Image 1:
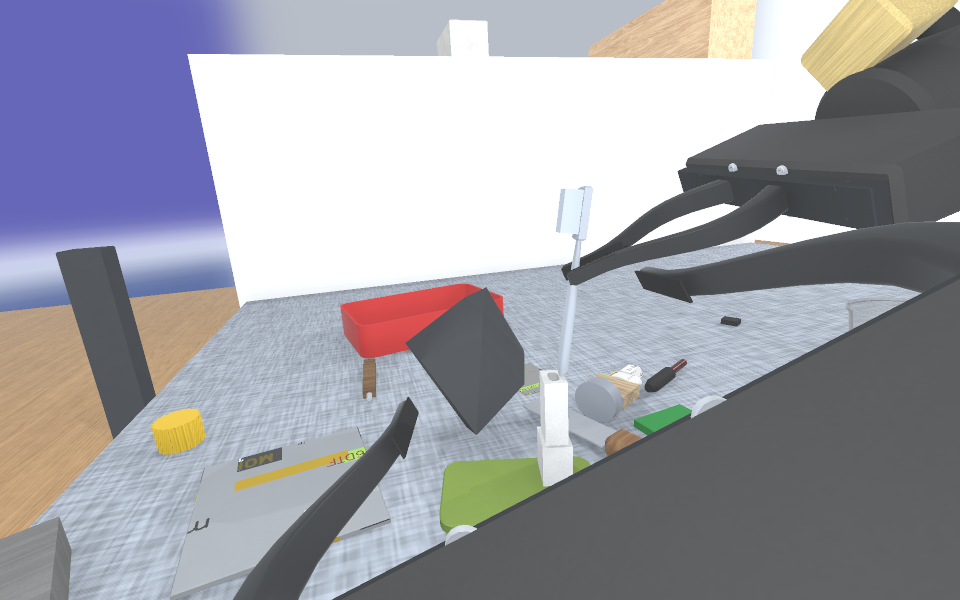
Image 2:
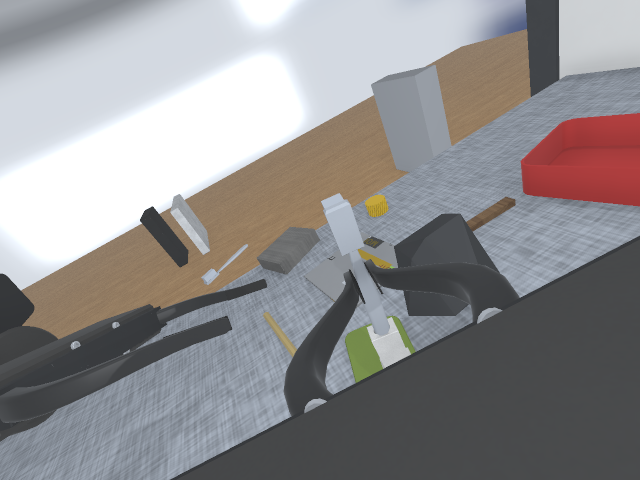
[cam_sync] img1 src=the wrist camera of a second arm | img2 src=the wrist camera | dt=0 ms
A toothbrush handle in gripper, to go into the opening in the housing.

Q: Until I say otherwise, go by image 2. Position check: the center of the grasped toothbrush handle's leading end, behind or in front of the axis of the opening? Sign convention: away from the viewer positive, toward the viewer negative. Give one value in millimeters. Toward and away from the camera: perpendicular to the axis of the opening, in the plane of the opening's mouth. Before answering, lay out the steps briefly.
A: Image 2: leading end at (383, 332), opening at (381, 328)
Image 1: leading end at (561, 374), opening at (553, 376)
Let g be the gap along the axis, d the offset away from image 2's camera, and s the offset to the right in image 2
s ≈ 0.0 mm
In image 2 it looks -2.5 mm out along the axis: 0.66 g + 0.75 d = -2.5
In image 1 it looks 1.4 mm out along the axis: 0.9 g - 0.09 d + 0.42 s = 1.4
Solving: g = 1.1 mm, d = -4.3 mm
Answer: -4.3
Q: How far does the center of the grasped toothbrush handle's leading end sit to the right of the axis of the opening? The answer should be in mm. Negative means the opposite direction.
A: 0.0
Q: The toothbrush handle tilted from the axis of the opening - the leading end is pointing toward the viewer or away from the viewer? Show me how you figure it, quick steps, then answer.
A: If it were straight, the toothbrush handle would be seen about 41° from end-on
It's seen about 33° from end-on
Its upper end leans 41 - 33 = 8° toward the viewer, so its leading end points away from the viewer
Answer: Away
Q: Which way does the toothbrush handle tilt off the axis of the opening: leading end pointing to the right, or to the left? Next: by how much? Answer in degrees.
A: Left, 2 degrees
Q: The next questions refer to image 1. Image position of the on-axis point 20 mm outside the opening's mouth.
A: (552, 341)
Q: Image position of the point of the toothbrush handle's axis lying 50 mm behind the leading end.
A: (573, 281)
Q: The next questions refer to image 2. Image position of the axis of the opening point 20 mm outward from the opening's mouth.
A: (371, 307)
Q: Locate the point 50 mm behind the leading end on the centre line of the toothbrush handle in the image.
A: (363, 279)
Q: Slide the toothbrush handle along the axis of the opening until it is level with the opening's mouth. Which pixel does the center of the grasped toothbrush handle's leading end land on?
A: (384, 333)
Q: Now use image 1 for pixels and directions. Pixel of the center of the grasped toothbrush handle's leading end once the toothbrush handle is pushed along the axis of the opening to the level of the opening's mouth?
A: (561, 376)
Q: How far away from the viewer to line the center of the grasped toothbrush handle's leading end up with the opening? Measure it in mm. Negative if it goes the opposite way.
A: -0.9
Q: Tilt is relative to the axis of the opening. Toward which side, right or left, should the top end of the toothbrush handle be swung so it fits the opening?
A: left
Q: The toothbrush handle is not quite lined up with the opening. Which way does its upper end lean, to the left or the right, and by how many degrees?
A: To the right, 7°
